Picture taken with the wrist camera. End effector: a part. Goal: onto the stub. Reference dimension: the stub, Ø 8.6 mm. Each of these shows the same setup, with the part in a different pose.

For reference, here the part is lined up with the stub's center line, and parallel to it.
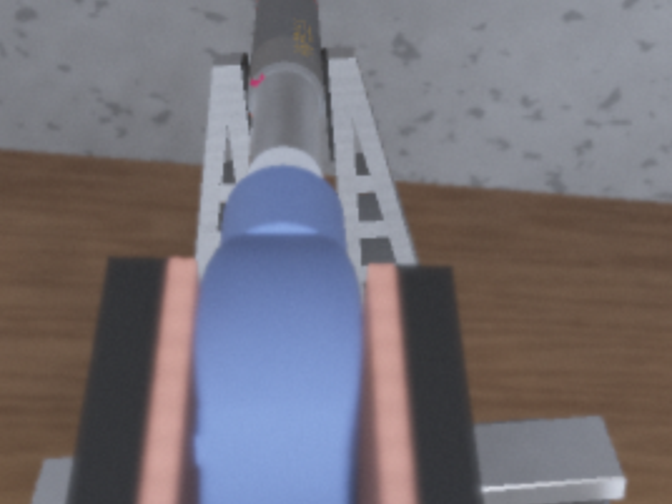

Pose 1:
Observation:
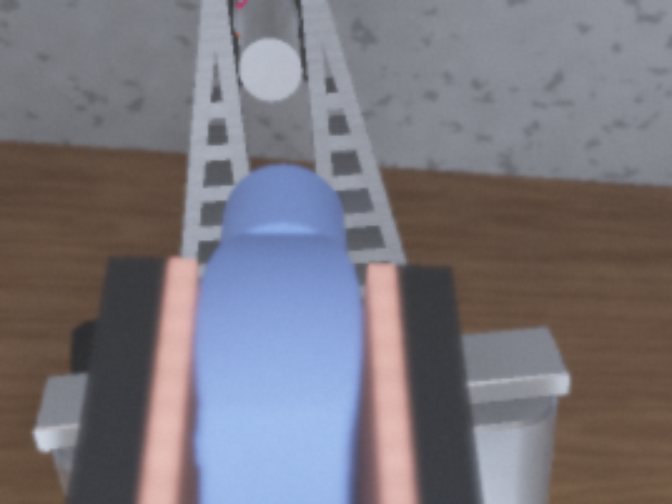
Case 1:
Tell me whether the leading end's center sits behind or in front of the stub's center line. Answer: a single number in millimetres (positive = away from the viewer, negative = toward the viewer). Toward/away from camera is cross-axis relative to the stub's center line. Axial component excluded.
3.7
